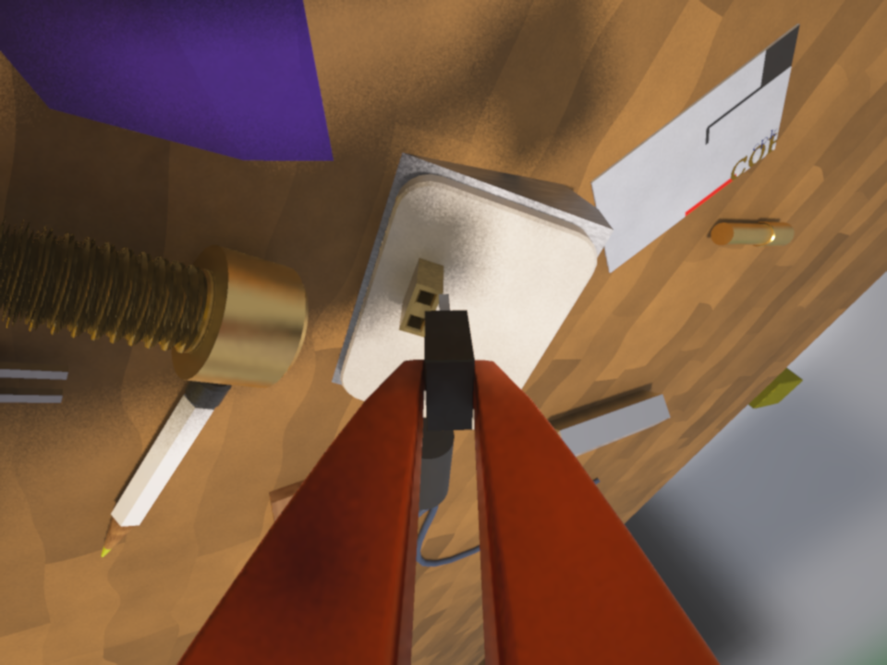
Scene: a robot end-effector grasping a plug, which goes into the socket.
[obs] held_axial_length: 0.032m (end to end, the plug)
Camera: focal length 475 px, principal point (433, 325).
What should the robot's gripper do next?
Tilt the plug's tail end 3° farther from the camera, pivoting on its tip. Twist it 20° clockwise, as seen from its tail end. Shift the plug 6 mm left and 4 mm farther from the camera. Then slide it straight in.
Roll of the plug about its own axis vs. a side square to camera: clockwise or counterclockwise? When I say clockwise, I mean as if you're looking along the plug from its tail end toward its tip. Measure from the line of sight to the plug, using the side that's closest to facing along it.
clockwise
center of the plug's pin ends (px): (443, 312)
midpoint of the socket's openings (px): (420, 311)
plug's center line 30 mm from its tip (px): (449, 392)
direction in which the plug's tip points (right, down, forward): [-0.01, -0.52, 0.85]
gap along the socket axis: 7 mm
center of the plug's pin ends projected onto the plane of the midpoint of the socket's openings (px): (443, 298)
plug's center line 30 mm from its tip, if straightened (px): (443, 398)
